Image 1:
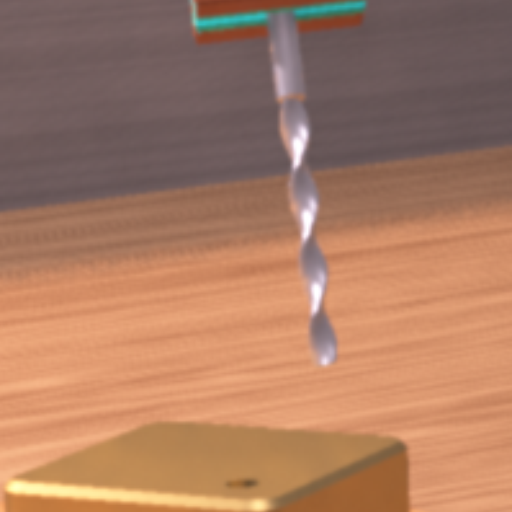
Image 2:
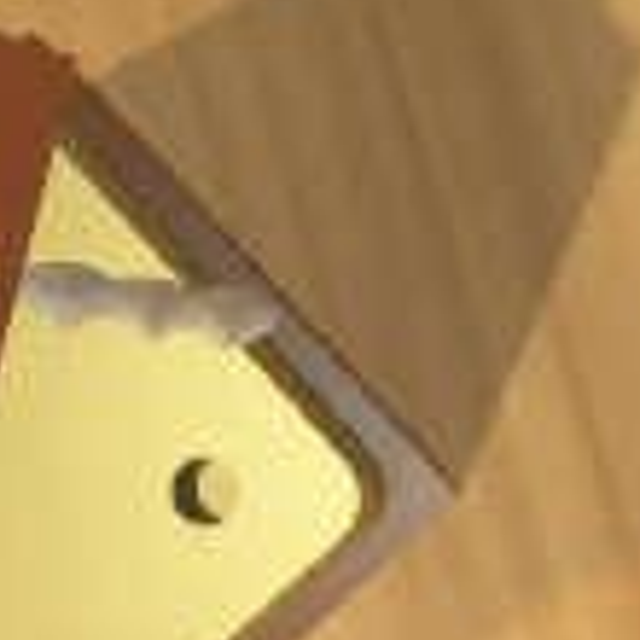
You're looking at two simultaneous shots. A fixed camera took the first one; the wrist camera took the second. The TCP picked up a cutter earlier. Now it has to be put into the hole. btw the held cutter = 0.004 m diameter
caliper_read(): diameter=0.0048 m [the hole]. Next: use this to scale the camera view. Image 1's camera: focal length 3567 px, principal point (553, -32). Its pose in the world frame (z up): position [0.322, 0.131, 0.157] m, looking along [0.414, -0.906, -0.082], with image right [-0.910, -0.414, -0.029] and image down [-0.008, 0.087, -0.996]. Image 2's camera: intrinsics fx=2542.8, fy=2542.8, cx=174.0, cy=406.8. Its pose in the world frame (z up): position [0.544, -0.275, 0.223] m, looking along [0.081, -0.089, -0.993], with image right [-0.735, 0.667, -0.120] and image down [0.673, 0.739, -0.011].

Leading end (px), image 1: (325, 365)
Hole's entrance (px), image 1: (243, 483)
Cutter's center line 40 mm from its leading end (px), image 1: (288, 77)
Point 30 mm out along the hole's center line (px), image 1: (235, 263)
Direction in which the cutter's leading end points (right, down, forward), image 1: [0.14, 0.96, -0.24]
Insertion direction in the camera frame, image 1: [0.03, 1.00, 0.08]
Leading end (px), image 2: (251, 324)
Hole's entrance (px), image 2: (205, 491)
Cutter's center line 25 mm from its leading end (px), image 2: (55, 297)
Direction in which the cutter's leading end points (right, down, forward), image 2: [0.45, 0.03, 0.89]
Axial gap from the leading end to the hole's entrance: 0.016 m
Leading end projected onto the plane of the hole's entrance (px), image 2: (272, 334)
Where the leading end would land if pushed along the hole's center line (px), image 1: (329, 481)
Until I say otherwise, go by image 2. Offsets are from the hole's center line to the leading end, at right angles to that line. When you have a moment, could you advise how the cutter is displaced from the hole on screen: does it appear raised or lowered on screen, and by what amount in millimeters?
Raised, 11 mm
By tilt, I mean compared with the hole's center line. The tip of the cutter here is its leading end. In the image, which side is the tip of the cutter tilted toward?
Right
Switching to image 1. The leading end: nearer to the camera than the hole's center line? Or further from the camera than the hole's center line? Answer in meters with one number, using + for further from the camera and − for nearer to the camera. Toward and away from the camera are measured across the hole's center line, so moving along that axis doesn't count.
-0.001
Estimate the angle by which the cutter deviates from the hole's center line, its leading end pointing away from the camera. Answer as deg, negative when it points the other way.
-19
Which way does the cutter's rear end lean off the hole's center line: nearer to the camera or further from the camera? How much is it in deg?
Further, 19°
